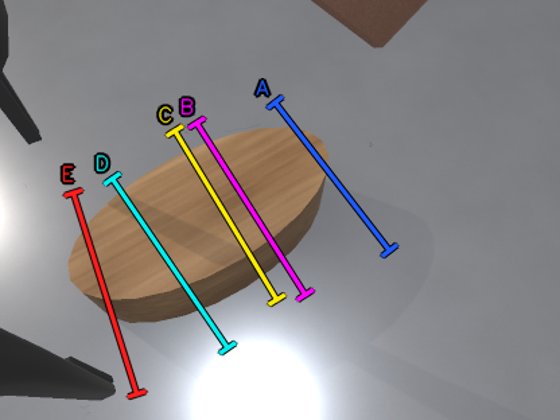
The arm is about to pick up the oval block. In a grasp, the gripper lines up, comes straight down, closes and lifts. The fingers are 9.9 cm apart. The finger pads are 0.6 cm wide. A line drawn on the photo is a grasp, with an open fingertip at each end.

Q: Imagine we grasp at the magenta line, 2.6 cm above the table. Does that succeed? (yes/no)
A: yes
